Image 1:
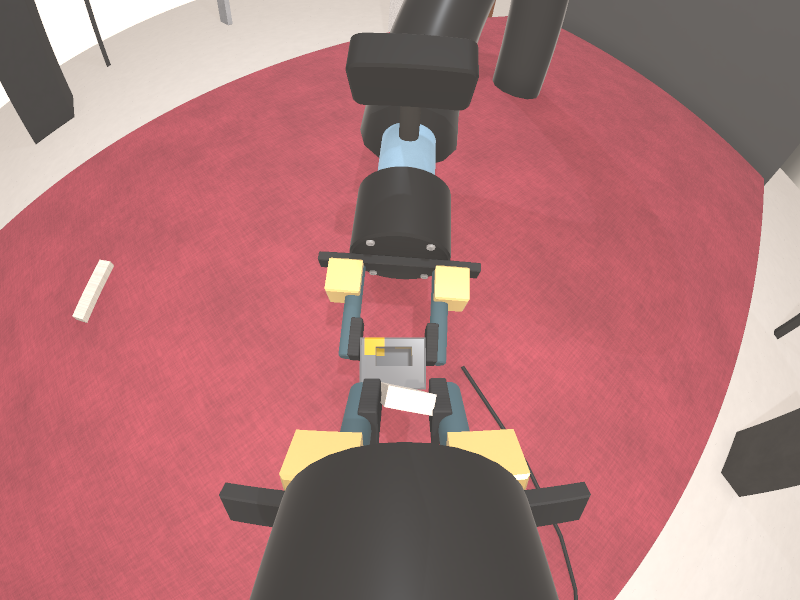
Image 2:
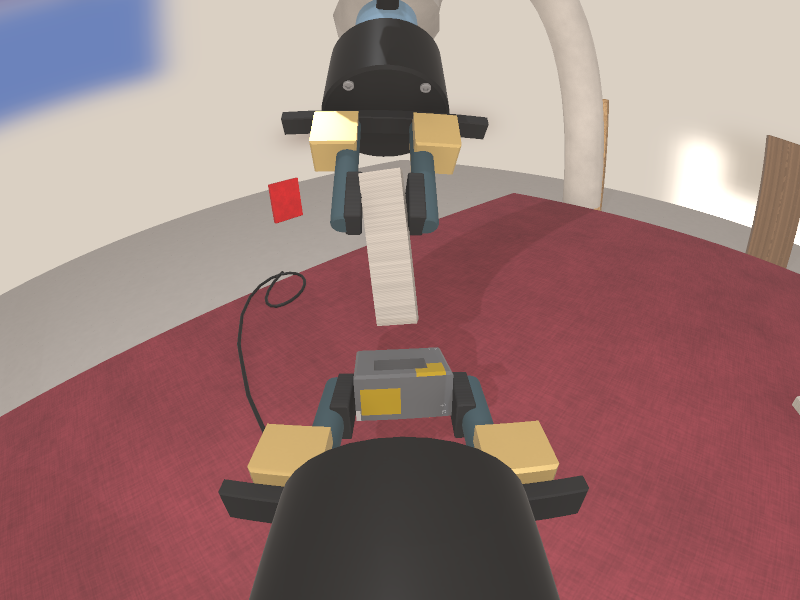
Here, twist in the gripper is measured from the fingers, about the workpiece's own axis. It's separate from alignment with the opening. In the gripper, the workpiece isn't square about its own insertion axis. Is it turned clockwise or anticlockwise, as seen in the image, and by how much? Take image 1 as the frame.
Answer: clockwise, 11.6°

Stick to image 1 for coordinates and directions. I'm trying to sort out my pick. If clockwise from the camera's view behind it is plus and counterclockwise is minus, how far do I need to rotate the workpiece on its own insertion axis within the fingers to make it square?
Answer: -11.6°

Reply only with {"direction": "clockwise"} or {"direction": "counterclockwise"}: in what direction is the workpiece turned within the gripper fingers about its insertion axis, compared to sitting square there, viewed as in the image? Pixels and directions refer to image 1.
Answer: {"direction": "clockwise"}

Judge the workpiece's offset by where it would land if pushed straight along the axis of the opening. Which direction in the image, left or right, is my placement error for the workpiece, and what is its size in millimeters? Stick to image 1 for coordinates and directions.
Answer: Left, 0.7 mm

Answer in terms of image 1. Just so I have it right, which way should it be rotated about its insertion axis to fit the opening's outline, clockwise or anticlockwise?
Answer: Anticlockwise

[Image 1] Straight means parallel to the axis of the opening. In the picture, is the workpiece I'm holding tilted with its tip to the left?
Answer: Yes

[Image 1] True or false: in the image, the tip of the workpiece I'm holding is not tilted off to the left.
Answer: False

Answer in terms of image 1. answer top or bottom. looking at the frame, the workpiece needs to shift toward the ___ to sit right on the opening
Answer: top

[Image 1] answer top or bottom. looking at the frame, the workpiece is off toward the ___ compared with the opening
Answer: bottom

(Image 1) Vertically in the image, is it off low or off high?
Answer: Low
